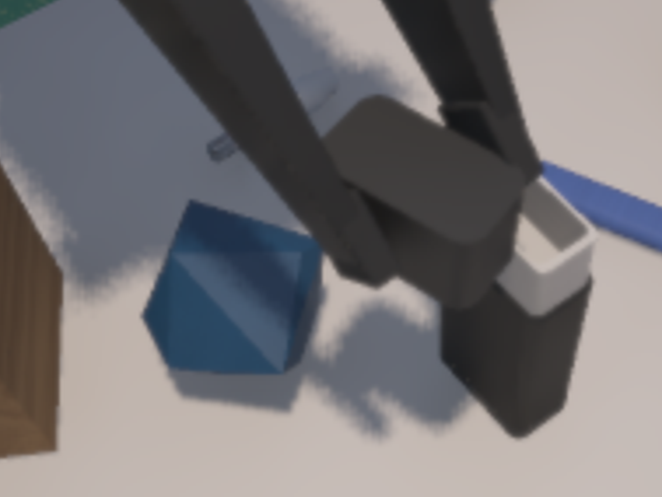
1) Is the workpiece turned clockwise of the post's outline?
No.
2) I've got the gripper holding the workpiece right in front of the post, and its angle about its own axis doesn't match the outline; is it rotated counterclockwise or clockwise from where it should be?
It's rotated 17° counterclockwise from where it should be.
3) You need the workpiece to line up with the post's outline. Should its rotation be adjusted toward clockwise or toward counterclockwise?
It should be adjusted toward clockwise.
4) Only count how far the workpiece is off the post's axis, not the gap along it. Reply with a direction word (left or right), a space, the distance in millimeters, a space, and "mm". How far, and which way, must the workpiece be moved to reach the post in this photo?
right 18 mm
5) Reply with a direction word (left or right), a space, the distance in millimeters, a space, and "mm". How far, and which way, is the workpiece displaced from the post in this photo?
left 18 mm
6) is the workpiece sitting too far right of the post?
no
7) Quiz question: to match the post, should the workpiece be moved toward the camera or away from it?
Away from it
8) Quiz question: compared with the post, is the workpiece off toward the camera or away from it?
Toward it
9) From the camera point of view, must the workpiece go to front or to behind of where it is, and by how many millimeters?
To behind, 8 mm
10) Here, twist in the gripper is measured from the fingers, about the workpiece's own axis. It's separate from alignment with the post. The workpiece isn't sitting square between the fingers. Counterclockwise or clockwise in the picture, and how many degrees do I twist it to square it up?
Clockwise, 17°
